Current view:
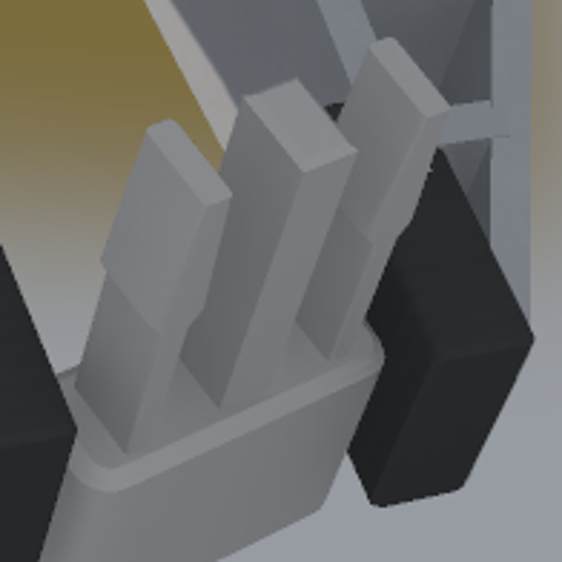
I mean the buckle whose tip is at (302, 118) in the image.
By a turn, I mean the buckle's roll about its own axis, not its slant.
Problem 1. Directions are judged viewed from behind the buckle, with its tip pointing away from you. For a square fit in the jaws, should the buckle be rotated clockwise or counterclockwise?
counterclockwise

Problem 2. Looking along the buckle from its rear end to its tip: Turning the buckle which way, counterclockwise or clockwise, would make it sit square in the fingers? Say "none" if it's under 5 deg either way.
counterclockwise

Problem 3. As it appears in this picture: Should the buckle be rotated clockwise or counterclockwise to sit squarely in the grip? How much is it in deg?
14 deg clockwise
